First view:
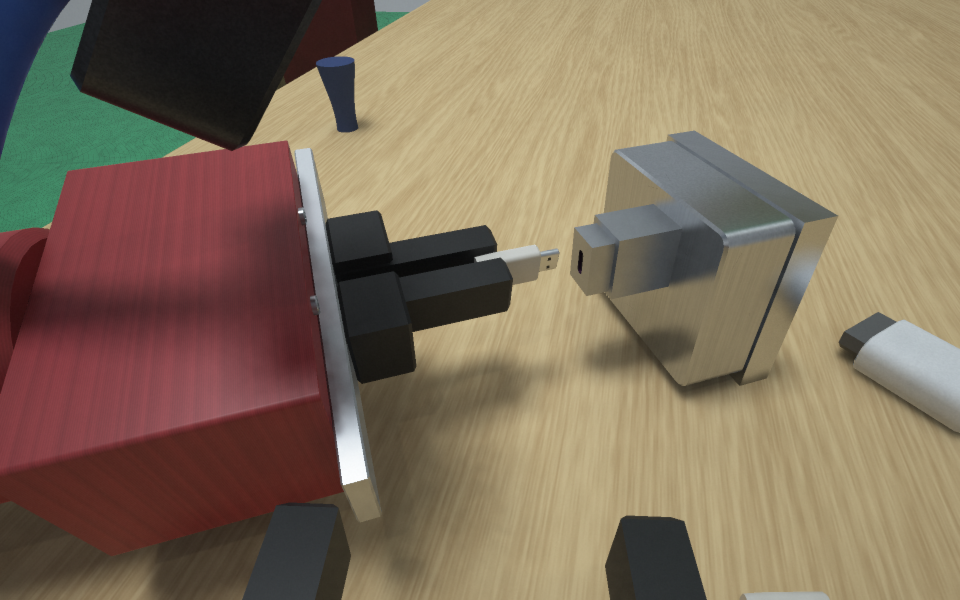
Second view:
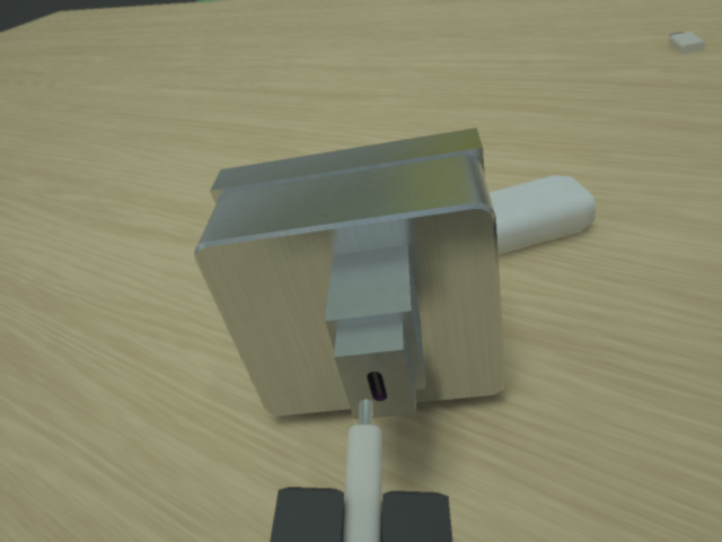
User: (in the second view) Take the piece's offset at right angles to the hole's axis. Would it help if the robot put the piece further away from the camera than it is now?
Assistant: Yes
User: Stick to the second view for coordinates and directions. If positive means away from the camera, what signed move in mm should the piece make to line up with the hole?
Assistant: +1.8 mm
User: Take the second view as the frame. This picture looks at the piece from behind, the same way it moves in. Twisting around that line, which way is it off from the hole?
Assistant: Clockwise.
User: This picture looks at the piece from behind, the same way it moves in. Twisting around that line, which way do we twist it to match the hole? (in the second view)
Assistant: Counterclockwise.
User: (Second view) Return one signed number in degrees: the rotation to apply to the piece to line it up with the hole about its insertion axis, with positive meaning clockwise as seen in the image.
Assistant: -12
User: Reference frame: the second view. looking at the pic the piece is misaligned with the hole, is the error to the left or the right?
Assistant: to the left
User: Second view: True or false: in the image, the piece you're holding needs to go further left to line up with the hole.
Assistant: False
